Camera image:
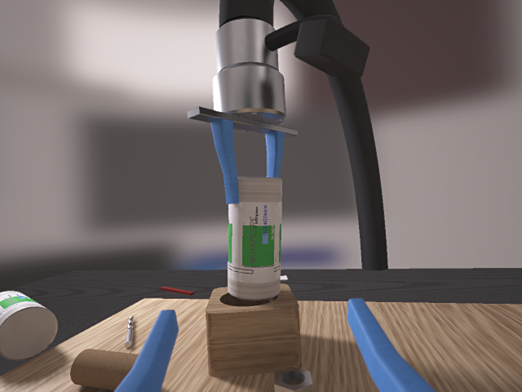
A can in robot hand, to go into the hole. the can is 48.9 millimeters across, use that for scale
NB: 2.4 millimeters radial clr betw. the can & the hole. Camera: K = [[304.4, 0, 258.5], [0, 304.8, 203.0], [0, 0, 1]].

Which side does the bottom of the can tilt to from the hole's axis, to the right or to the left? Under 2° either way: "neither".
left
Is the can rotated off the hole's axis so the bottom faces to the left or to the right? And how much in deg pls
left, 4°
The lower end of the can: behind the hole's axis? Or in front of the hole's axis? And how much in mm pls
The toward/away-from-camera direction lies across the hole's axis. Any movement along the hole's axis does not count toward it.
Hard to tell from this view: probably between 4 mm in front and 9 mm behind. I'd look again from closer, or from another side.
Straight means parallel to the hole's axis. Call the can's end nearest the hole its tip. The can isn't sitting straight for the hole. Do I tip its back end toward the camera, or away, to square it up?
Away
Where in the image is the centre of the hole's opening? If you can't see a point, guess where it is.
[248, 296]
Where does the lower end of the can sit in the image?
[254, 292]
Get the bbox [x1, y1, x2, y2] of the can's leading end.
[230, 284, 277, 300]
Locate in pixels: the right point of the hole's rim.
[277, 295]
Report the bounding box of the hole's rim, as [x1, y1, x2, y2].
[219, 288, 277, 306]
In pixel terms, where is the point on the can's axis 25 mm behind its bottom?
[254, 265]
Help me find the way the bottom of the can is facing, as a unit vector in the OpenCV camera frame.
[-0.02, 1.00, 0.05]
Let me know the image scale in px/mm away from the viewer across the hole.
0.3
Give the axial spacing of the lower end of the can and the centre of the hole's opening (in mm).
3 mm
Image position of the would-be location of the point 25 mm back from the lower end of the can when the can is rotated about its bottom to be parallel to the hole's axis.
[252, 265]
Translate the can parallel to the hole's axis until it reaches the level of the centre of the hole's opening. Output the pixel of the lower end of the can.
[254, 295]
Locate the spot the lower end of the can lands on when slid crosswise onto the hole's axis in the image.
[248, 293]
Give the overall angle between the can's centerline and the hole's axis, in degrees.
5°
